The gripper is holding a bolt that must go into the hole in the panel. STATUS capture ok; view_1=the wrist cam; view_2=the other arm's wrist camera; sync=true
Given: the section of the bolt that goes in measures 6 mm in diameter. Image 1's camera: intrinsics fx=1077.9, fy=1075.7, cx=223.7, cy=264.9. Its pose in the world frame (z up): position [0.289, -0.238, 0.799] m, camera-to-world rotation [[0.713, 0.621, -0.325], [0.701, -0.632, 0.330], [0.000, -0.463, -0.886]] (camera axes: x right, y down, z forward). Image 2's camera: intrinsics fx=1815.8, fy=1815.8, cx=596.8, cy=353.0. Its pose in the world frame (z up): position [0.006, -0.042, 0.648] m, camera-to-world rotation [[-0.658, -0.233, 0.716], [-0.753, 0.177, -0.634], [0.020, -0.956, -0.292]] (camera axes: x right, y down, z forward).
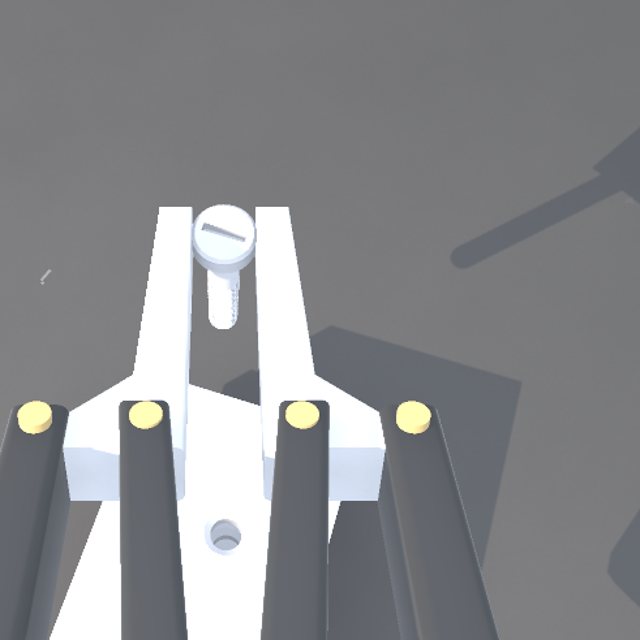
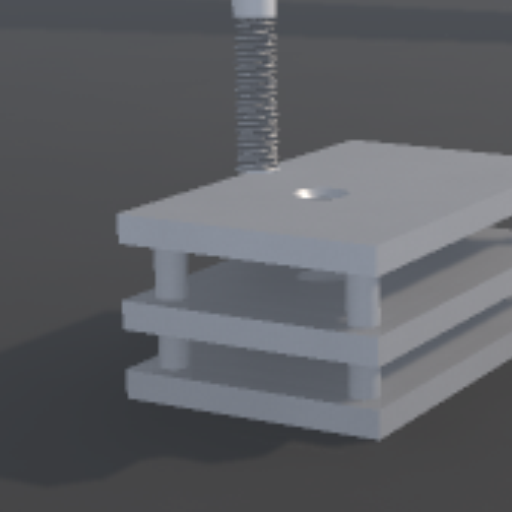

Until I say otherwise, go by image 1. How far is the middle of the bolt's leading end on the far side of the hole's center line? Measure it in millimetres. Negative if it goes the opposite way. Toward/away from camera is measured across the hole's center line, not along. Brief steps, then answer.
Image 1: lower end at (223, 316), hole at (226, 532)
Image 2: lower end at (257, 170), hole at (321, 193)
Let g be the gap along the axis, d the offset away from image 1's camera, and s the offset to the right in image 1
s ≈ -0.6 mm
In image 1 it looks 43.3 mm out along the axis: 0.24 g + 0.97 d + 0.01 s = 43.3
In image 2 it looks 3.3 mm out along the axis: 0.98 g - 0.2 d + 0.05 s = 3.3
Solving: g = 11.9 mm, d = 41.7 mm
Answer: 41.7
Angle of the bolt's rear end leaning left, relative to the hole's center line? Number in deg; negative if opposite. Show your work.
Lower end at (223, 316)
30 mm back along its center line: (223, 257)
If it were straight, that would be at (222, 246)
The difference has a component of 1.0 px right
At about 5.54 px/mm, that's 1.0 / 5.54 = 0.2 mm
Its rear end leans asin(0.2 / 30) = 0° that way
Answer: 0
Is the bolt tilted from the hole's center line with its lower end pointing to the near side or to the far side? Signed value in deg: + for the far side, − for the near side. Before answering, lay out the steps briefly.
Lower end at (223, 316)
30 mm back along its center line: (223, 257)
If it were straight, that would be at (222, 246)
The difference has a component of 10.2 px to the near side
At about 4.86 px/mm, that's 10.2 / 4.86 = 2.1 mm
Its rear end leans asin(2.1 / 30) = 4° that way, so its lower end points to the far side
Answer: 4
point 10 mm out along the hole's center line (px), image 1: (226, 520)
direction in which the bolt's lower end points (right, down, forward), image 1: [-0.01, 0.40, 0.92]
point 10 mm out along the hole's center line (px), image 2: (320, 132)
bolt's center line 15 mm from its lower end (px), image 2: (255, 61)
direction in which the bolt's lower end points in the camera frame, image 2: [-0.02, 0.97, 0.22]
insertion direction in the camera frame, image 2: [-0.02, 0.96, 0.29]
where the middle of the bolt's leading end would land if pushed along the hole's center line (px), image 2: (260, 254)
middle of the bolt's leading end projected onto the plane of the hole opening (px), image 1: (223, 339)
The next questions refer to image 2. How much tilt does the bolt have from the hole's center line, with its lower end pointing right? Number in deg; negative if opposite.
-1
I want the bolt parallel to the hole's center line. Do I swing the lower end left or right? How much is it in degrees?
1° right
